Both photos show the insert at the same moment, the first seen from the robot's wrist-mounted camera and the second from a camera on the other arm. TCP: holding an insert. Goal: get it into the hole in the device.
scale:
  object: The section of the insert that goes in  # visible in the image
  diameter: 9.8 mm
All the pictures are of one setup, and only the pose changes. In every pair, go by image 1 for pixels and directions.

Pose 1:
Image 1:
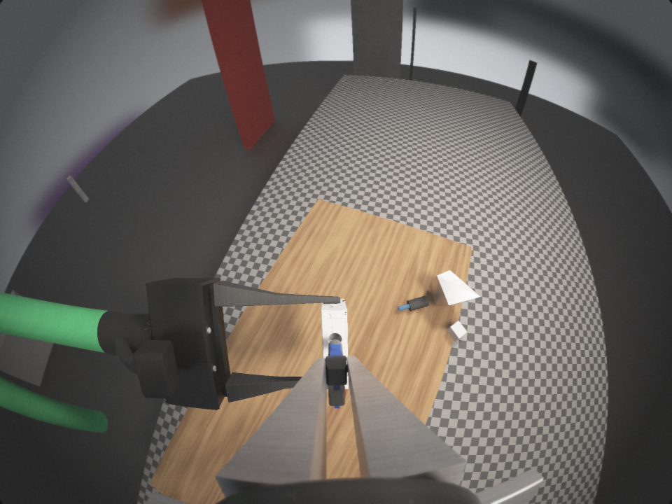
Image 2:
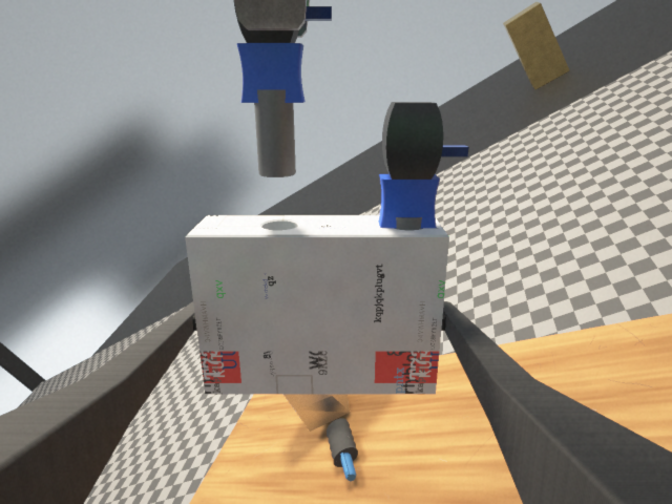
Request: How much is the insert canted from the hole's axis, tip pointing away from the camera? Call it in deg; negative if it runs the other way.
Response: 0

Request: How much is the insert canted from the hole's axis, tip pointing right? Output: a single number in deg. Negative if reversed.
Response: 0

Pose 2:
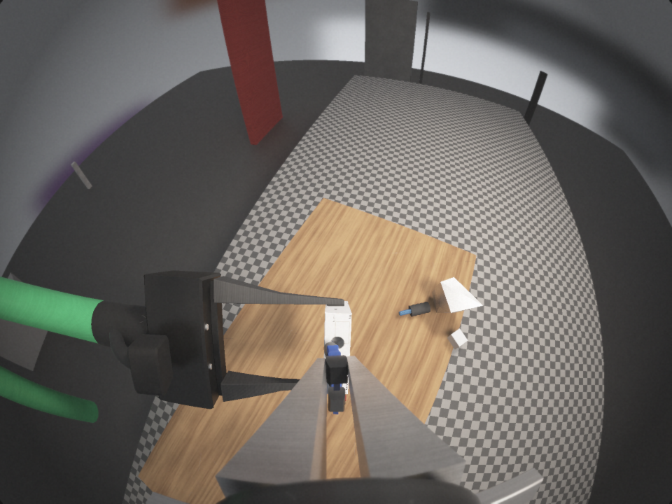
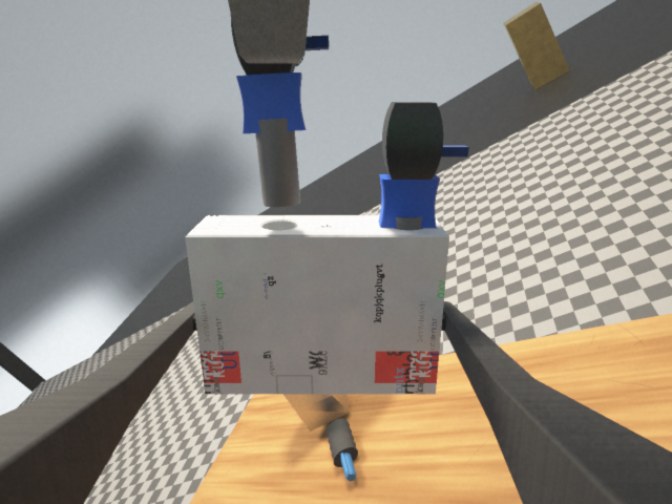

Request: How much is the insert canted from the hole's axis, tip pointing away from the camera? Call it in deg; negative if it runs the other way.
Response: 3

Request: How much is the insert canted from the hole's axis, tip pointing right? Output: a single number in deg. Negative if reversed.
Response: -5

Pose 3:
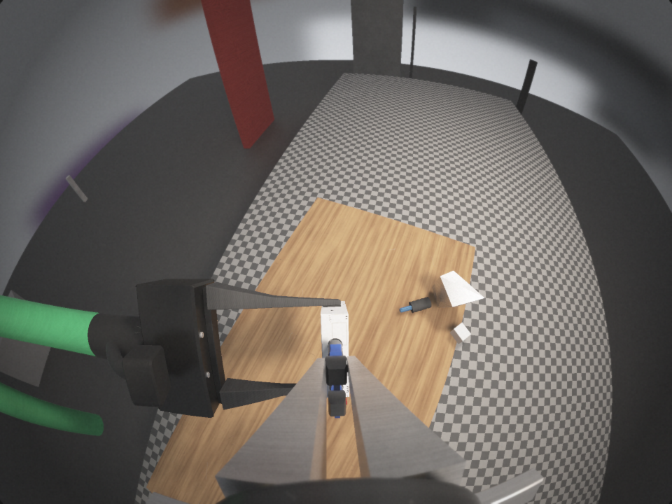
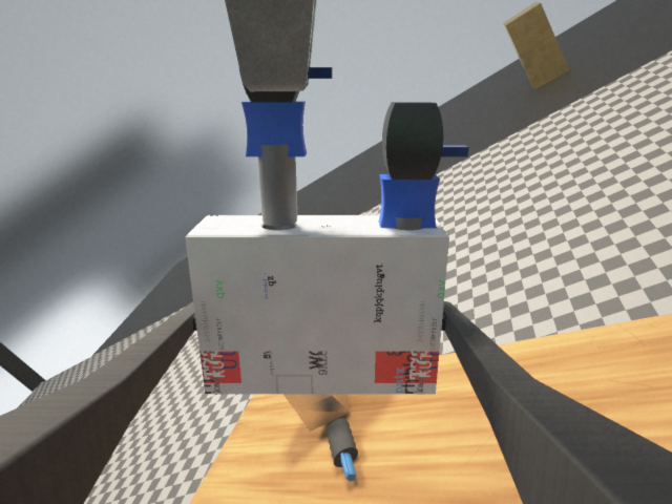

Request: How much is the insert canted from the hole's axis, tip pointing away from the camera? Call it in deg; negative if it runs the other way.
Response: 0

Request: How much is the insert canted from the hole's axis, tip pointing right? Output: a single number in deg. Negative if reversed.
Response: 0

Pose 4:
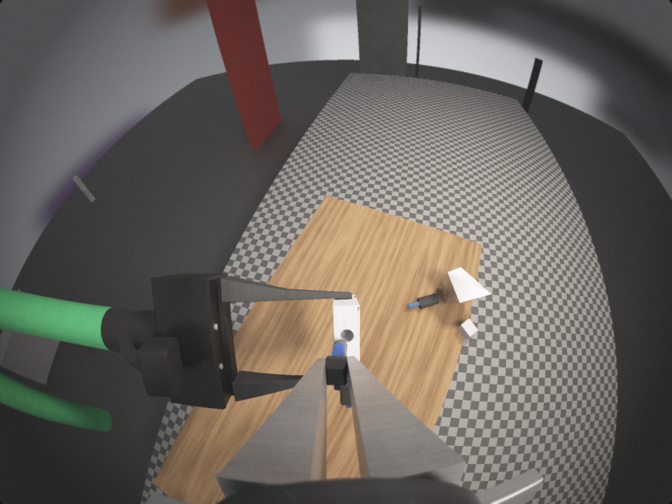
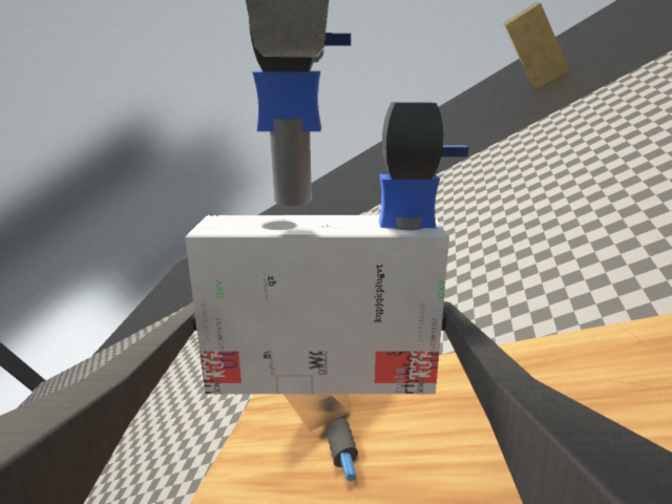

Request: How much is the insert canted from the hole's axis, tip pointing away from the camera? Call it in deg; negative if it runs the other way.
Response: 0

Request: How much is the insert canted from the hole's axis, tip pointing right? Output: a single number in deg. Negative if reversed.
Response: 4

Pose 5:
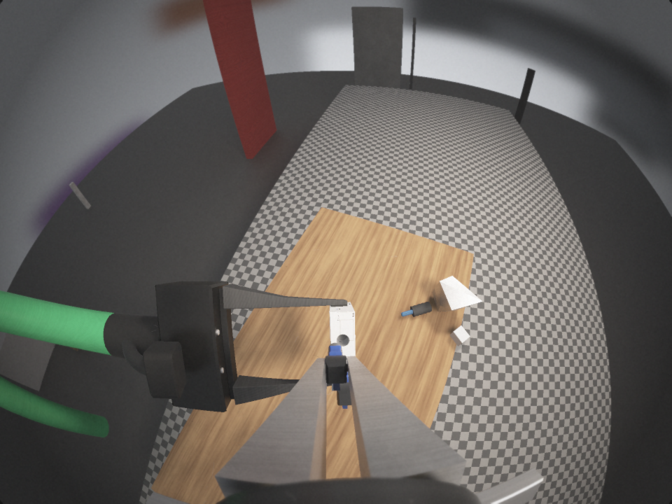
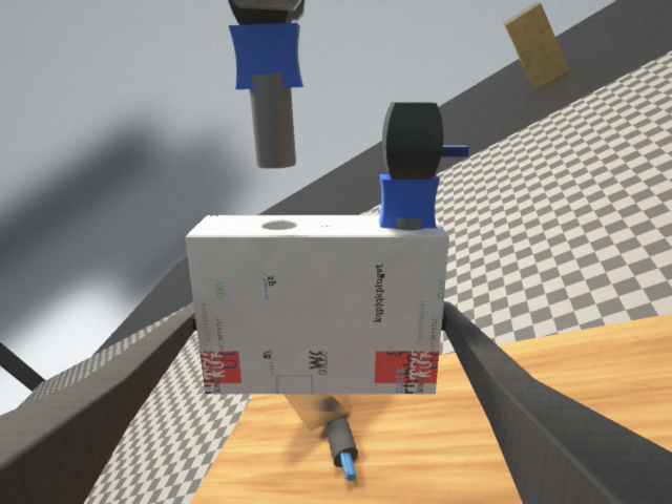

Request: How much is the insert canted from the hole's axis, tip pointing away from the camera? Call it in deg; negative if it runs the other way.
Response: 2

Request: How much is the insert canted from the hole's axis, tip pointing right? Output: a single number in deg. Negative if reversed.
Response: 0
